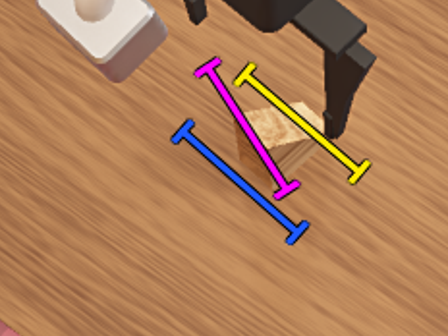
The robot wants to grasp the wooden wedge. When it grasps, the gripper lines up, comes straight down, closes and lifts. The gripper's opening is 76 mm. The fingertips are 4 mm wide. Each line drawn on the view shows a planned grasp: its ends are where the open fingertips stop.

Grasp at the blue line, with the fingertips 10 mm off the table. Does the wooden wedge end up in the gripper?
No
